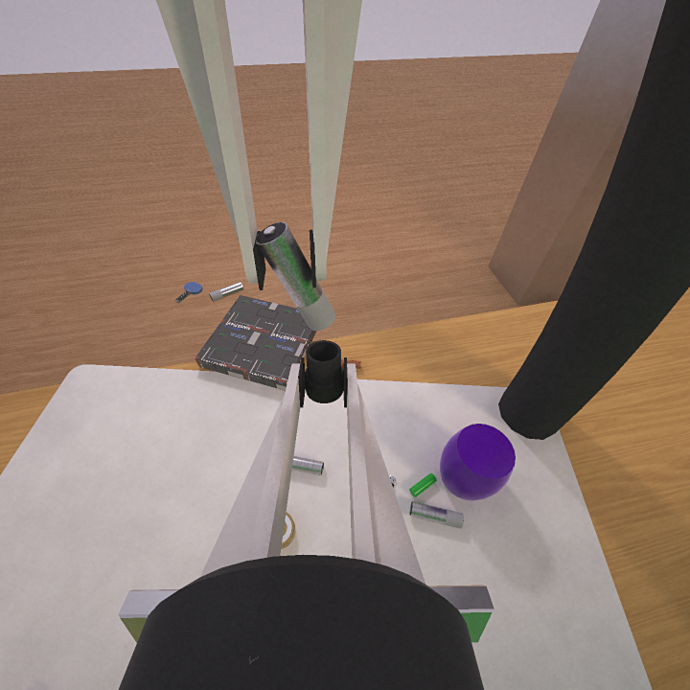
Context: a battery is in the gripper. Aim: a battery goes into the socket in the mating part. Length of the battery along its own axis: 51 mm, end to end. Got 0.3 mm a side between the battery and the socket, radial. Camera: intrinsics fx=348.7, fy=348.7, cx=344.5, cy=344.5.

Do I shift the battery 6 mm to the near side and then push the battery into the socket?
No. Swing the battery's tail end 22° right and 7° to the far side, pivoting on its leading end. Then make that move, and slide it straight in.
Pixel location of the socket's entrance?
(323, 351)
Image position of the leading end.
(322, 320)
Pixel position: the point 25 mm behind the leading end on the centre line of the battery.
(299, 281)
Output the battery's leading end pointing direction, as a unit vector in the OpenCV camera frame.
[0.36, 0.63, 0.69]
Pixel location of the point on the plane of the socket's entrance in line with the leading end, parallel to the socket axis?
(323, 344)
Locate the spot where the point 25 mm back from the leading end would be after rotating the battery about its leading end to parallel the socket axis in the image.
(320, 273)
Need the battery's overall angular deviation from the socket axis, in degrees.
23
